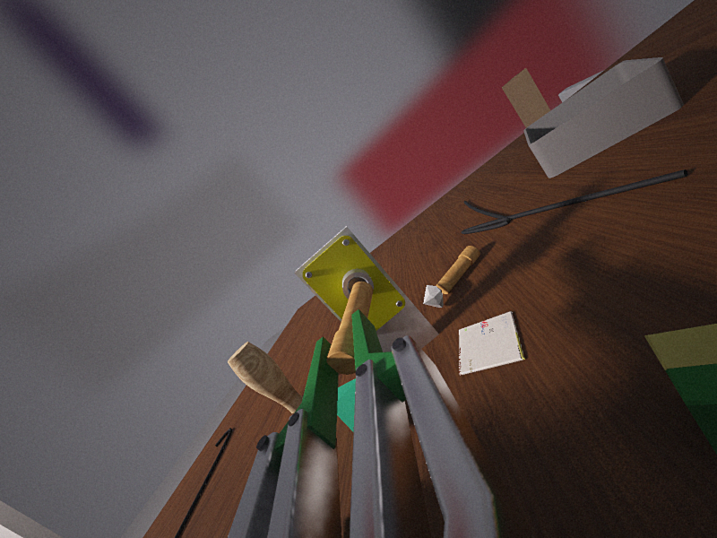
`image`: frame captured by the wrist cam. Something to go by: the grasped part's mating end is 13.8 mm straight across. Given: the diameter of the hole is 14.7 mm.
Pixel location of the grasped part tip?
(362, 289)

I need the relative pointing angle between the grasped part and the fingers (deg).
21

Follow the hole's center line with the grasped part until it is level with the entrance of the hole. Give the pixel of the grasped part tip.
(360, 283)

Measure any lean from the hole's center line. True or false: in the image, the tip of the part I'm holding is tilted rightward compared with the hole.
True

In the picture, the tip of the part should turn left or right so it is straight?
left

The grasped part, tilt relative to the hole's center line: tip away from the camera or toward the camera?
toward

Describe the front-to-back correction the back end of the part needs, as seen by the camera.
Leaning toward the camera

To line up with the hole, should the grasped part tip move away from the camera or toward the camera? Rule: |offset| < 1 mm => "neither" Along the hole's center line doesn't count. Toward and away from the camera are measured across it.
away

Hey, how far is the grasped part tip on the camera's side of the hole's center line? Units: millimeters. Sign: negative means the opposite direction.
2.1

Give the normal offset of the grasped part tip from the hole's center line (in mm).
3.2
